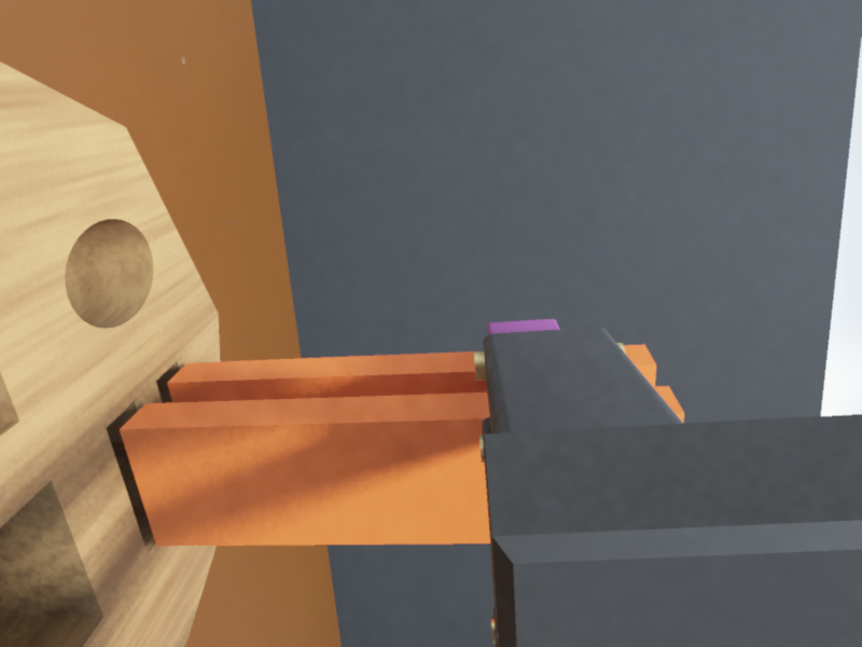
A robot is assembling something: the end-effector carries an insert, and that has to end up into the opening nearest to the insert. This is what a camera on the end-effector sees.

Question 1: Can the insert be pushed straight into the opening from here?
Yes. It's lined up and straight, so push it straight in.
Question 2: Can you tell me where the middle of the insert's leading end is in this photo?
(172,449)
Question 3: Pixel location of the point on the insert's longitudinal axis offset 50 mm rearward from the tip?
(379,444)
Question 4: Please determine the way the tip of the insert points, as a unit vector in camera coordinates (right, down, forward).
[-0.99, 0.05, 0.10]
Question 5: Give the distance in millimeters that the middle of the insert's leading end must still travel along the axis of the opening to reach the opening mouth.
2 mm
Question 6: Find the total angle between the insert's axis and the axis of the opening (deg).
0°
